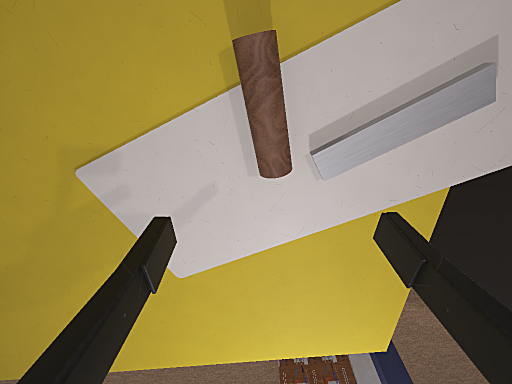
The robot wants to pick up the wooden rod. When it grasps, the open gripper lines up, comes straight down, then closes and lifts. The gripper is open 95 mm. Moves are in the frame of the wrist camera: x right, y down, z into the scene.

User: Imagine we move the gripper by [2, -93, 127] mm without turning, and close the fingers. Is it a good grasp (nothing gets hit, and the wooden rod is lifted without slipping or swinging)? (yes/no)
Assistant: no

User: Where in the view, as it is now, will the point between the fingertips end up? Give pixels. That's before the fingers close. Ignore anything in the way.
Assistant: [266, 119]

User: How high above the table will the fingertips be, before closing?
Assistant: 34 mm

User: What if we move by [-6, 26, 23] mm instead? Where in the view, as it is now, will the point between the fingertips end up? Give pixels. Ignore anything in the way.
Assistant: [261, 267]

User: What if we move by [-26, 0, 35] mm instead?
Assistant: [229, 218]

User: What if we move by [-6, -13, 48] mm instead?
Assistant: [260, 197]

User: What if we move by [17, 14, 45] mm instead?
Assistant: [295, 237]
